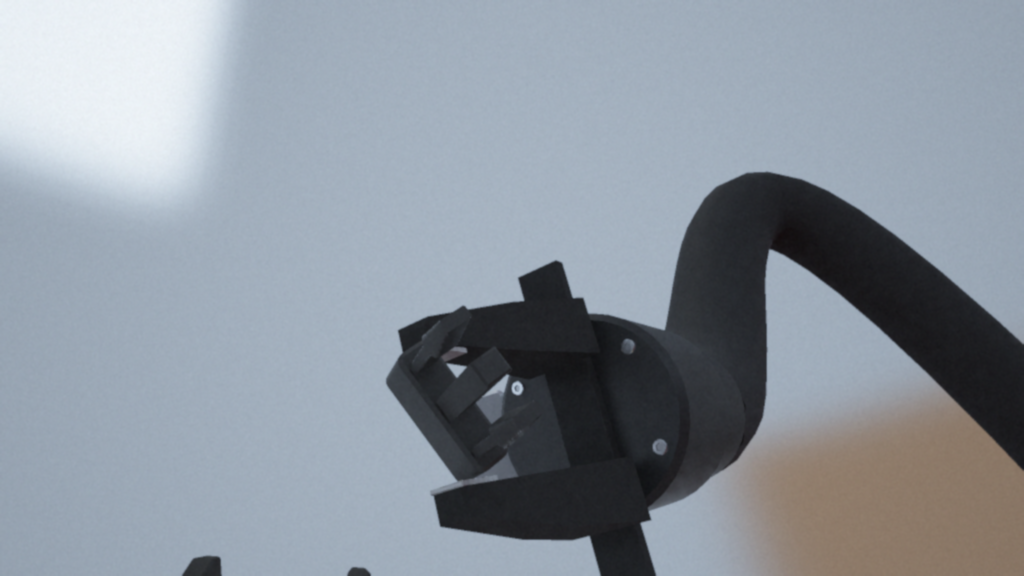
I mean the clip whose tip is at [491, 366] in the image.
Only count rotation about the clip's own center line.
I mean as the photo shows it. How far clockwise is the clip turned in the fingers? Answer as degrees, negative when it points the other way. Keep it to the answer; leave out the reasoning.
-25
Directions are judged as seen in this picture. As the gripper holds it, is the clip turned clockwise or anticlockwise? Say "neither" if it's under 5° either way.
Anticlockwise
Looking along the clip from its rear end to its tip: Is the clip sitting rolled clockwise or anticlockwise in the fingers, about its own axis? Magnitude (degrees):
25° clockwise
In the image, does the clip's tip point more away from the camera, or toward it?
Toward
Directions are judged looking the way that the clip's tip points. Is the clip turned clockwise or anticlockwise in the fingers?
Clockwise
